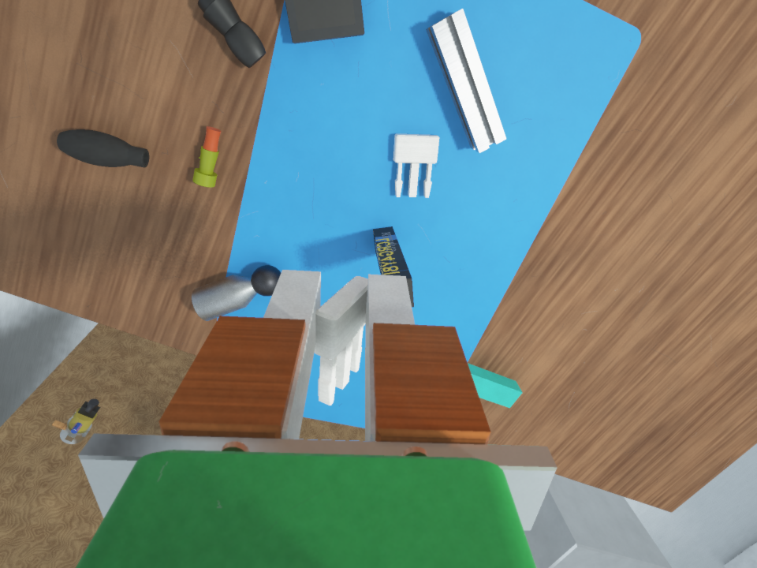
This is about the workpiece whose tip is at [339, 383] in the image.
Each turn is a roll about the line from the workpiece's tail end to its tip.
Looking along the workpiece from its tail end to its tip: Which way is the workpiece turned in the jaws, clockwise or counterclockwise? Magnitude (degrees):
26 degrees clockwise
